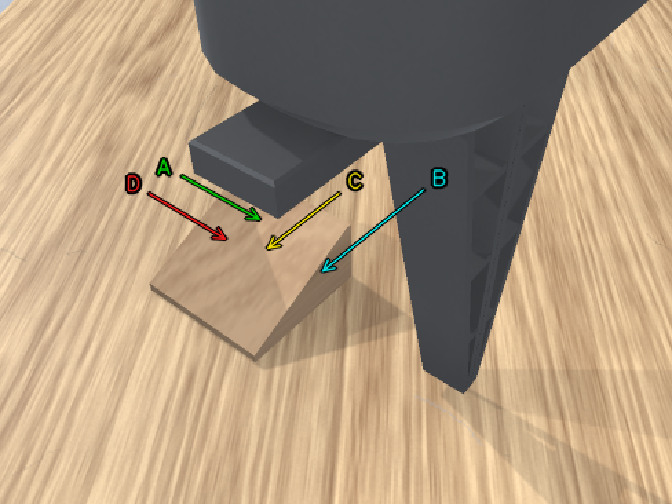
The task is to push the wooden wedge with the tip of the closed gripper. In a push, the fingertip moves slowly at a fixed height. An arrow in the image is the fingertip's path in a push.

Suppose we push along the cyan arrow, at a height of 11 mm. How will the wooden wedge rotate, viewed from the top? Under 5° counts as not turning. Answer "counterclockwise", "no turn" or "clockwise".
clockwise

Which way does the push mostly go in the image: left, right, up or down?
left

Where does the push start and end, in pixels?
From (423, 190) to (323, 270)
